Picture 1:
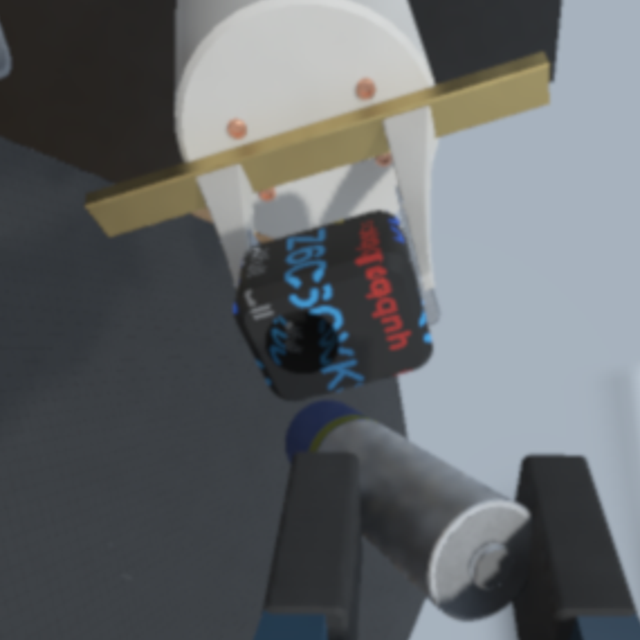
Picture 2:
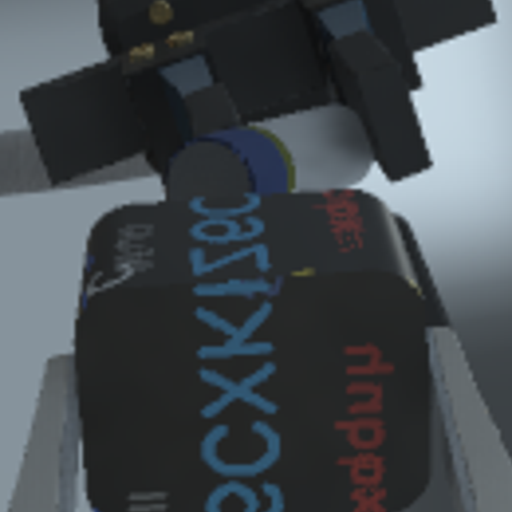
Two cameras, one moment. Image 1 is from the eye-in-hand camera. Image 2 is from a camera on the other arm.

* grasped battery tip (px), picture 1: [324, 440]
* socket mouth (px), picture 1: [302, 343]
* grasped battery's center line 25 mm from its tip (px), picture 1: [387, 487]
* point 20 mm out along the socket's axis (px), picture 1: [301, 407]
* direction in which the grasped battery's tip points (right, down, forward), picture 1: [-0.46, -0.29, 0.84]
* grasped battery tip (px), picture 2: [208, 189]
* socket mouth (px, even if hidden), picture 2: [186, 311]
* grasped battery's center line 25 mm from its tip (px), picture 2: [279, 165]
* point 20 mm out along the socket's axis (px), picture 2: [185, 232]
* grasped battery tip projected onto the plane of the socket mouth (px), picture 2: [213, 288]
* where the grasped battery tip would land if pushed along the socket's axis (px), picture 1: [322, 350]

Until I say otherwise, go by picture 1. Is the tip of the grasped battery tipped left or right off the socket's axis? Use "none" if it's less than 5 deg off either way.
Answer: left

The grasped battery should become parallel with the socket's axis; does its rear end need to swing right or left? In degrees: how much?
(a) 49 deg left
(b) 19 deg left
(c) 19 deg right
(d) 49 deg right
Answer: b

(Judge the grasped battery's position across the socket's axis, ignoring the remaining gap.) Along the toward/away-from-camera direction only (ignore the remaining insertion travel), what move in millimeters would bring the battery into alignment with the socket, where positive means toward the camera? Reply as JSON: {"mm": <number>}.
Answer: {"mm": 1.5}

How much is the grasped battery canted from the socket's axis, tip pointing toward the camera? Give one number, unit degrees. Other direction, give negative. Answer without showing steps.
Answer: -25

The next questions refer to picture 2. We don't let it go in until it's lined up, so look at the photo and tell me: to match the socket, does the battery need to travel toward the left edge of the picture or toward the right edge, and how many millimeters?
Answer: Toward the left edge, 3.2 mm

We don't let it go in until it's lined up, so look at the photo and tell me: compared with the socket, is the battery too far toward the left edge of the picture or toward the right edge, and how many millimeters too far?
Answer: Toward the right edge, 3.2 mm
